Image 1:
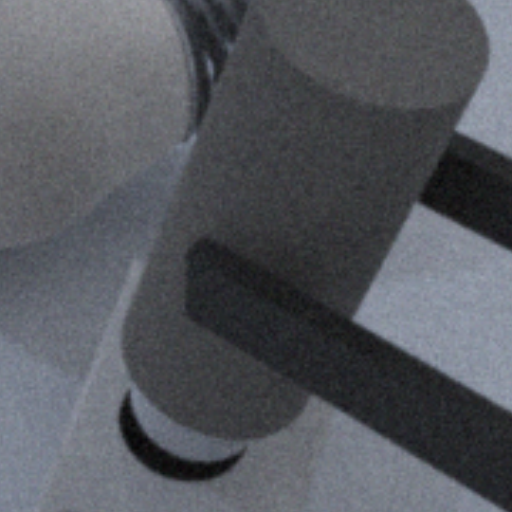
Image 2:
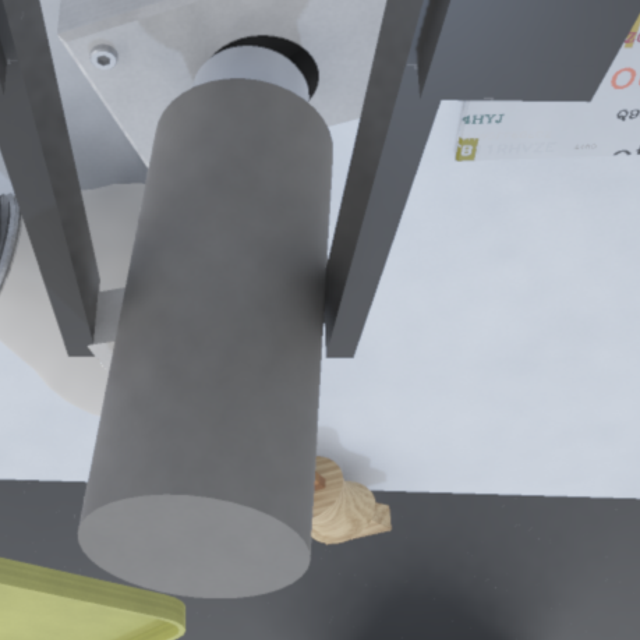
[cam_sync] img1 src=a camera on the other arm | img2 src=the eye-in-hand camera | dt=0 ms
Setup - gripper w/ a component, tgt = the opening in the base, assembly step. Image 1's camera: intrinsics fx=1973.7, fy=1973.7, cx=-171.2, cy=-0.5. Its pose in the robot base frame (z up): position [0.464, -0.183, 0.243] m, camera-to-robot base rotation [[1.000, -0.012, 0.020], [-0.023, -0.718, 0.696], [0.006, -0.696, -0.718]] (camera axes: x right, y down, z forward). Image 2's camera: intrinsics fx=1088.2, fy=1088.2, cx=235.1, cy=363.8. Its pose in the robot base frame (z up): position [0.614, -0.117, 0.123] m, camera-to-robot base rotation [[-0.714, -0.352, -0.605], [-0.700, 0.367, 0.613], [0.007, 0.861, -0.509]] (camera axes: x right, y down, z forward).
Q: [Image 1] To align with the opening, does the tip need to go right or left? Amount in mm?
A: 0.7 mm left
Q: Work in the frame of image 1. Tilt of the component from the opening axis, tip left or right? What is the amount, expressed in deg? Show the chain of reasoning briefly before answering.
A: Tip at [192, 408]
50 mm back along its center line: [293, 190]
If it were straight, that would be at [246, 193]
The difference has a component of 45.5 px right
At about 8.05 px/mm, that's 45.5 / 8.05 = 5.7 mm
Its back end leans asin(5.7 / 50) = 7° that way, so its tip points left
Answer: 7° left
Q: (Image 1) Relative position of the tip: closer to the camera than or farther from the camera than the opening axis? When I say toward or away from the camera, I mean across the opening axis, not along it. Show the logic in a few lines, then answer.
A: Image 1: tip at [192, 408], opening at [183, 424]
Image 2: tip at [251, 91], opening at [261, 79]
Let g be the gap along the axis, d the offset away from image 1's camera, and s the offset to the right in image 1
s ≈ 0.7 mm
In image 1 it looks 2.7 mm out along the axis: 0.55 g + 0.83 d = 2.7
In image 2 it looks -1.7 mm across the axis (right is positive): -0.92 d - 0.39 s = -1.7
Solving: g = 2.6 mm, d = 1.6 mm
Answer: Farther
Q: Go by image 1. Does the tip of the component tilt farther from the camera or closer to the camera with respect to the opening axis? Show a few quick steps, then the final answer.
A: Tip at [192, 408]
50 mm back along its center line: [293, 190]
If it were straight, that would be at [246, 193]
The difference has a component of 16.5 px farther from the camera
At about 5.97 px/mm, that's 16.5 / 5.97 = 2.8 mm
Its back end leans asin(2.8 / 50) = 3° that way, so its tip points closer to the camera
Answer: Closer
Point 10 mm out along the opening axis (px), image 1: [192, 386]
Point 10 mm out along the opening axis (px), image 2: [262, 125]
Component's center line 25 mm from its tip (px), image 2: [236, 204]
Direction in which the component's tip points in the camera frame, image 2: [0.09, -0.81, 0.57]
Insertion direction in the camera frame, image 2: [-0.01, -0.86, 0.51]
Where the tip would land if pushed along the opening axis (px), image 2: [250, 79]
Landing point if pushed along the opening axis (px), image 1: [190, 417]
